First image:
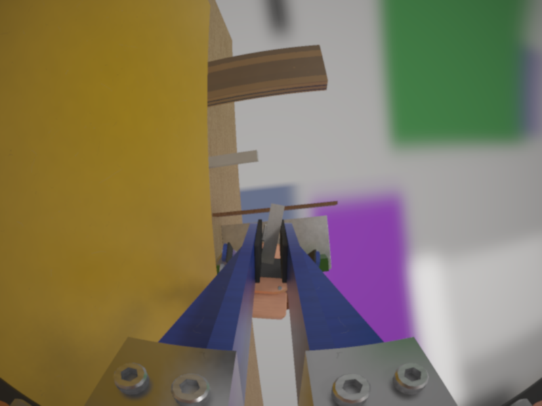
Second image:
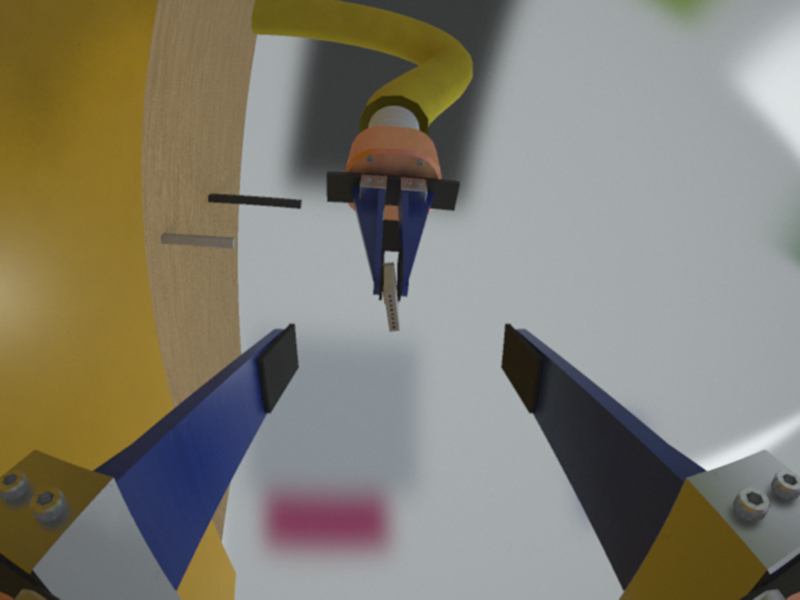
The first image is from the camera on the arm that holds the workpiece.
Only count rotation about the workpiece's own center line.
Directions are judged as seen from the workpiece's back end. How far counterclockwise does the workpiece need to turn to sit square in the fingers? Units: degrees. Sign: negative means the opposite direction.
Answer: 10.8
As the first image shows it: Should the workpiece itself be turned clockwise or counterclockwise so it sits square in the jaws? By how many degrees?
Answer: Counterclockwise, 10.8°
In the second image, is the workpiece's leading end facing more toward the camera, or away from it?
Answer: Toward
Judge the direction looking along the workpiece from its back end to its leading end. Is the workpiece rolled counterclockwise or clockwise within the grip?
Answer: Clockwise
